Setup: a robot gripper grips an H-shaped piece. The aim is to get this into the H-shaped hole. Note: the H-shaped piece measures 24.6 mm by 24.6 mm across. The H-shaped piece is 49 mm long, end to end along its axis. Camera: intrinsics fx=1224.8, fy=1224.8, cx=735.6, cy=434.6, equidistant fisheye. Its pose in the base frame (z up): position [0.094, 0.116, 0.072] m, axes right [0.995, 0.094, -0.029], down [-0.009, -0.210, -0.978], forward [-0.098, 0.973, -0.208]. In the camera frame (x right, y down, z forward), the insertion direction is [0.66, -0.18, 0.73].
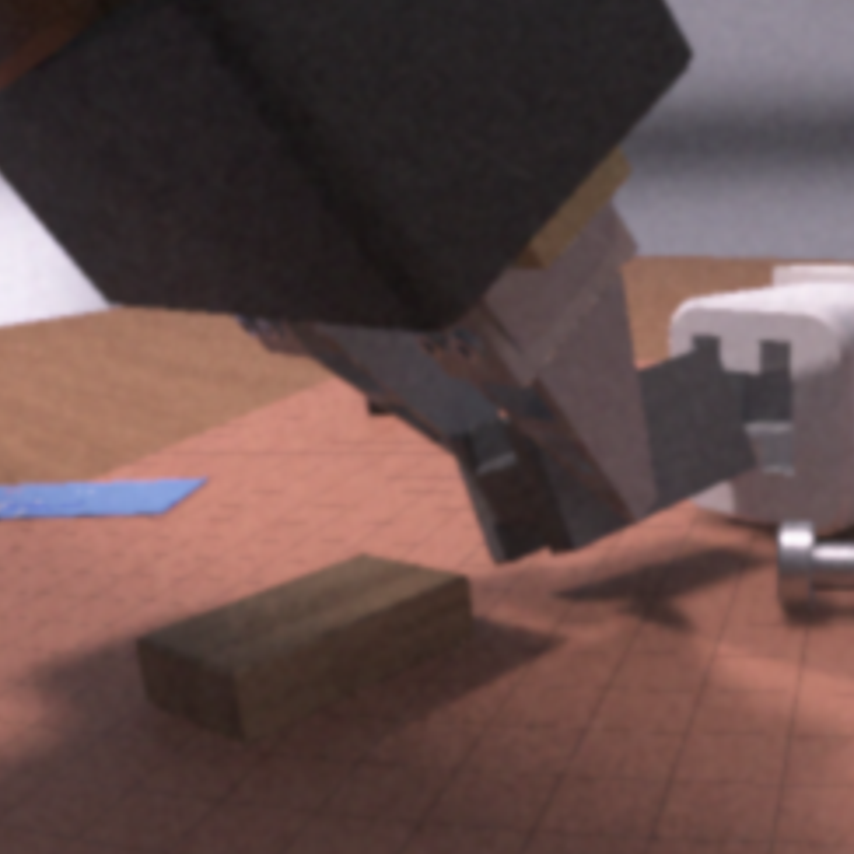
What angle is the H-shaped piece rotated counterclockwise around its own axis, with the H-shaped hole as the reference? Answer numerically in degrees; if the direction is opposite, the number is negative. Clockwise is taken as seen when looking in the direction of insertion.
17
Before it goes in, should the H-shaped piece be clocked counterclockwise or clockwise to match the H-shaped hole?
clockwise
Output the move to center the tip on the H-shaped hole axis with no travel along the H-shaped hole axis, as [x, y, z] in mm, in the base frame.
[2.6, -1.9, 1.3]
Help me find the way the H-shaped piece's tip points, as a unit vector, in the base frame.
[0.59, 0.80, 0.11]
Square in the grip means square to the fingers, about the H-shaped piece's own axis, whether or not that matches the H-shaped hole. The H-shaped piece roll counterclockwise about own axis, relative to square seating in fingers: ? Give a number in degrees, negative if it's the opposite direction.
17
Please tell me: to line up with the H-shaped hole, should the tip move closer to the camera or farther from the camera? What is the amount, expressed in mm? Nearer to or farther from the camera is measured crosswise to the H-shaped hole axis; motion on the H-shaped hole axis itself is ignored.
3.5 mm closer
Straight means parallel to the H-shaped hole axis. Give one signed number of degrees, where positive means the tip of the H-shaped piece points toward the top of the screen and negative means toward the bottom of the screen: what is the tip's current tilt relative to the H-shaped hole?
6
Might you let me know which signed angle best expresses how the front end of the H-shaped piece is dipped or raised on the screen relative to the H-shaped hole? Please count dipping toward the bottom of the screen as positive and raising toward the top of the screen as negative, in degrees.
-6°
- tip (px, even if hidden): (697, 415)
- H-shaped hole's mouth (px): (741, 402)
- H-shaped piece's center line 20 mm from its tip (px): (624, 444)
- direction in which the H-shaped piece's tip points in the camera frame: [0.65, -0.29, 0.70]
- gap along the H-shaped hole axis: 9.2 mm
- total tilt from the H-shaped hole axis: 7°
